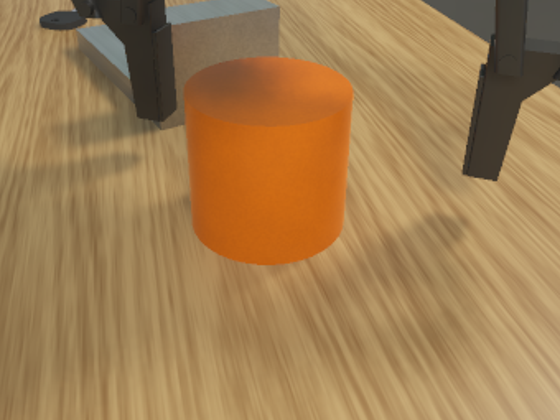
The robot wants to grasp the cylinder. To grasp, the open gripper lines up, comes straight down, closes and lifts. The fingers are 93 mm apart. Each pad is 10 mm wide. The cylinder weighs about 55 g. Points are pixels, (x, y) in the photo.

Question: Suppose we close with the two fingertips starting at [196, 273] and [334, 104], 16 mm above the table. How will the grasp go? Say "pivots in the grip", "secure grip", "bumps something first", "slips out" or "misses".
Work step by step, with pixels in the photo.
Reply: Way in: clear.
The fingers overlap it by 24 mm from their tips.
Width at the pads: 43 mm
Once gripped, the pads press on it head-on.
Weight: about 55 g
Center of mass: [268, 155], 4 mm horizontally from the middle of where it's gripped
The pads can hold that.
Answer: secure grip
